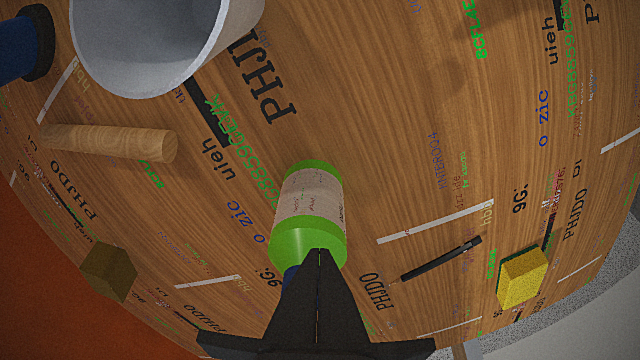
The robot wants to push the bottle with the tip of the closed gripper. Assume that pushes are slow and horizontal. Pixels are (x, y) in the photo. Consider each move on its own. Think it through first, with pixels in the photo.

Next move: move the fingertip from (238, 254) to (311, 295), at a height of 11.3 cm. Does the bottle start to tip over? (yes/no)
Center of mass: (309, 222)
The push is 11.3 cm up, and the edge of the base is 2.7 cm past the center of mass.
Tipping takes table friction over about 0.2, and most tables have more.
Answer: yes

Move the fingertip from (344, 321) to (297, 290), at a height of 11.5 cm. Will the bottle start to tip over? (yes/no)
Center of mass: (309, 222)
The push is 11.5 cm up, and the edge of the base is 2.7 cm past the center of mass.
Tipping takes table friction over about 0.2, and most tables have more.
Answer: yes
